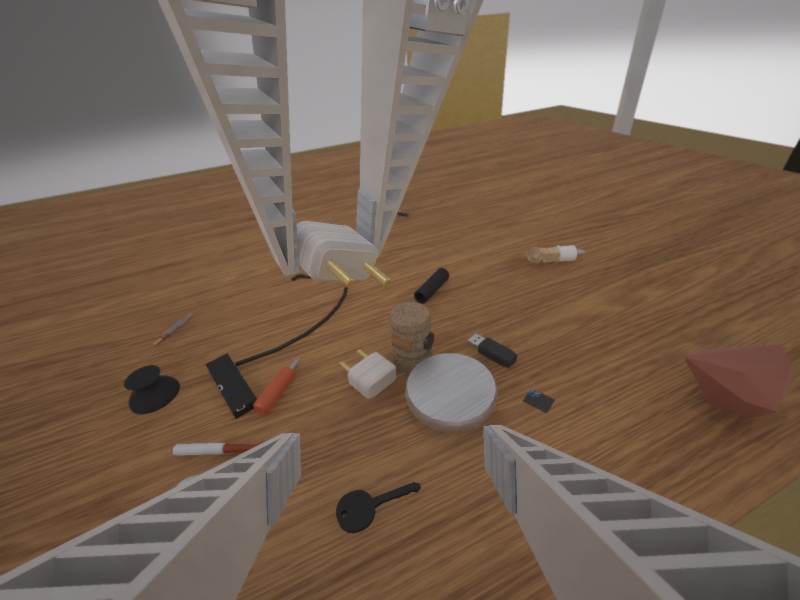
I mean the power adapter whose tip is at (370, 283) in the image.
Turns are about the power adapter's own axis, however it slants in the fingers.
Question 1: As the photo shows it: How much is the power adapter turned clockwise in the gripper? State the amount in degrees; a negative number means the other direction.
17
